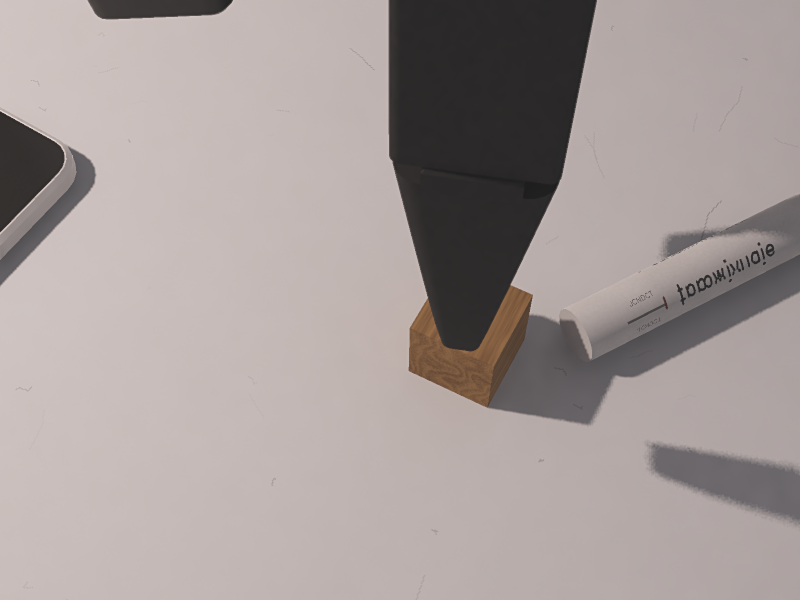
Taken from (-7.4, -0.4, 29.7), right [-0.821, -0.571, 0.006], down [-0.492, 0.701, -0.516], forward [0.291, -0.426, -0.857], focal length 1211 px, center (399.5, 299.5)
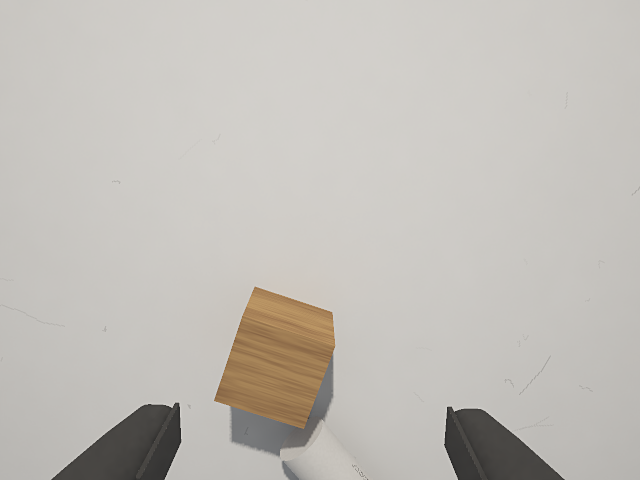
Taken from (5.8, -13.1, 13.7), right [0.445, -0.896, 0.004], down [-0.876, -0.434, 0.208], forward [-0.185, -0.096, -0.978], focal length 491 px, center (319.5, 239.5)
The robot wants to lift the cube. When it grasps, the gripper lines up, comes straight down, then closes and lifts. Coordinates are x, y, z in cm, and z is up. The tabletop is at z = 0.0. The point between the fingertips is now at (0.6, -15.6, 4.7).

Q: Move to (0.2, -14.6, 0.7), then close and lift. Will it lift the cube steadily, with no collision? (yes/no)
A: yes

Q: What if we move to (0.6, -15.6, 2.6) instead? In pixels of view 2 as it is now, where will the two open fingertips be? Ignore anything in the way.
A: (203, 373) and (423, 376)

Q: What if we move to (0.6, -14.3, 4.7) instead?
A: (123, 397) and (391, 401)
